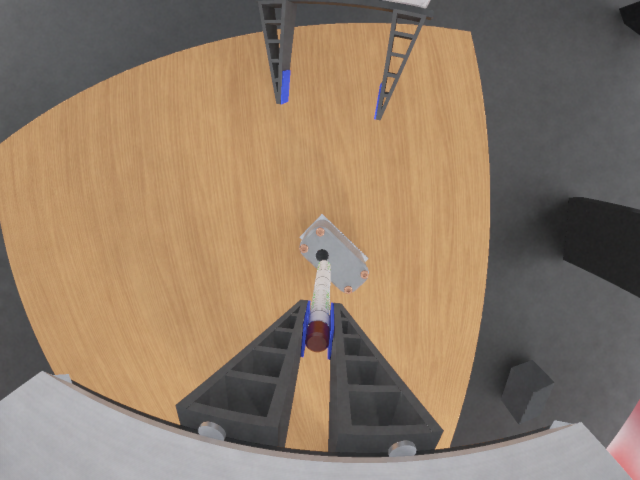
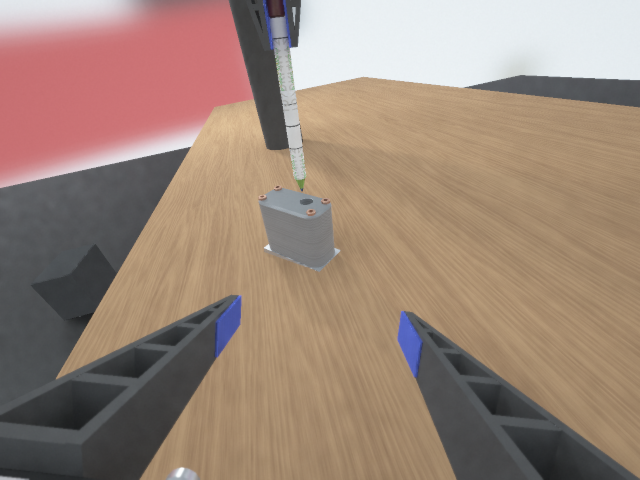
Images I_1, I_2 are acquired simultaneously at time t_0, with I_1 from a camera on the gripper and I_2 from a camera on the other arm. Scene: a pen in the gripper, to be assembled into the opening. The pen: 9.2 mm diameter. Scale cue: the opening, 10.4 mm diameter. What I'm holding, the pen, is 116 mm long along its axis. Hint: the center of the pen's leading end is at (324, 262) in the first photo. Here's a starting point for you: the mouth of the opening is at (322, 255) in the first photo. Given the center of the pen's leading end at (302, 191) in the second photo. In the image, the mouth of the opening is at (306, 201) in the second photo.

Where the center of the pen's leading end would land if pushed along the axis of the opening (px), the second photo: (303, 199)

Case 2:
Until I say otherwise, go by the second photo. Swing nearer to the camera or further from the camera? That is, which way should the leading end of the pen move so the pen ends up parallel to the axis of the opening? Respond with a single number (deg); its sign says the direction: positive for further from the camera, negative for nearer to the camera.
0.0
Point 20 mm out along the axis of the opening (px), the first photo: (321, 262)
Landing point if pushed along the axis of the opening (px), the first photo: (324, 259)
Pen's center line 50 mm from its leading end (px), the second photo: (292, 122)
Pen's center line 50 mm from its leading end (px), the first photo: (322, 284)
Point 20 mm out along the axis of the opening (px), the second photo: (303, 176)
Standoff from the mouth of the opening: 7.1 mm

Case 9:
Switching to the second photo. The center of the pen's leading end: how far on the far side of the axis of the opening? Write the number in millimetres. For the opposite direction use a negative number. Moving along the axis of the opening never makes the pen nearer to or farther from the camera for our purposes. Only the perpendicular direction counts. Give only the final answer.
3.2

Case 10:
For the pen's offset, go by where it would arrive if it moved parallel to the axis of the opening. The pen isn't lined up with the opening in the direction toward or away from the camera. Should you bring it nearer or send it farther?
Nearer
